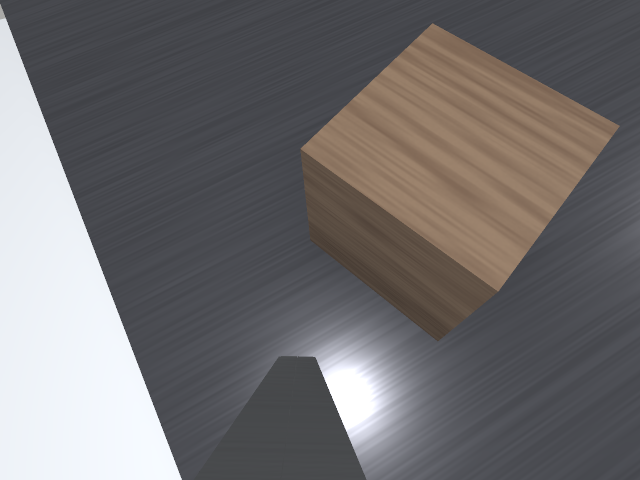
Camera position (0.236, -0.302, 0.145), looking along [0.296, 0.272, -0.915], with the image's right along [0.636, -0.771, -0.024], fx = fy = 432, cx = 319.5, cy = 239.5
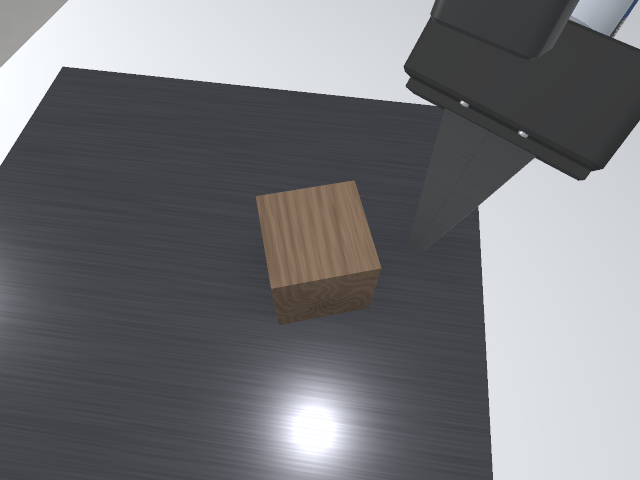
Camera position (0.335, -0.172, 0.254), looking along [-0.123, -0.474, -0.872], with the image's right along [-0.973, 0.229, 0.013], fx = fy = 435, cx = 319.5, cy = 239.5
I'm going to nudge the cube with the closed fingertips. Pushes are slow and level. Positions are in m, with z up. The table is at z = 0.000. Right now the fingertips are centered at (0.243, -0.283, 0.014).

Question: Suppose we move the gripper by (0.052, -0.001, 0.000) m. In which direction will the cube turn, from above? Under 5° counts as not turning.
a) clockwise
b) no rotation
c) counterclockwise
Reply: b

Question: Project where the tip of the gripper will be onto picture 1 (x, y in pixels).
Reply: (403, 239)
